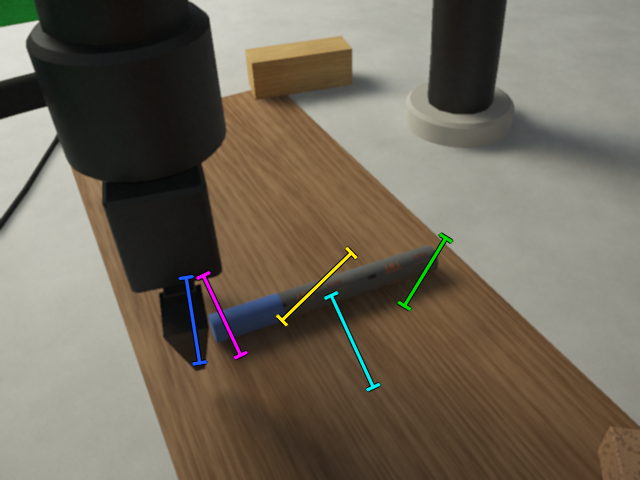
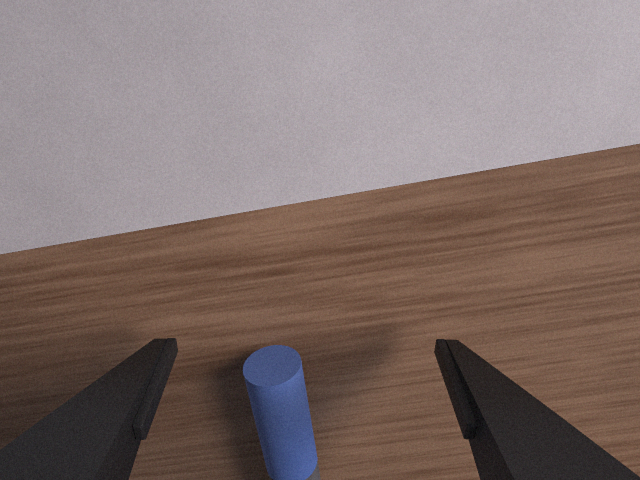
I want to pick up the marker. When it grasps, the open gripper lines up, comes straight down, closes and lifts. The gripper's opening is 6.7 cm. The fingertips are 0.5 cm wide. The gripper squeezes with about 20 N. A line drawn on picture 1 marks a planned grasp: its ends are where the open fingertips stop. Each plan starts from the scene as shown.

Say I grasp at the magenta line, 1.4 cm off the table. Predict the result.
It slips out as the fingers close.

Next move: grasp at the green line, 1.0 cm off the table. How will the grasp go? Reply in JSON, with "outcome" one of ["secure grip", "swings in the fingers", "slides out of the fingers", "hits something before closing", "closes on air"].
{"outcome": "slides out of the fingers"}
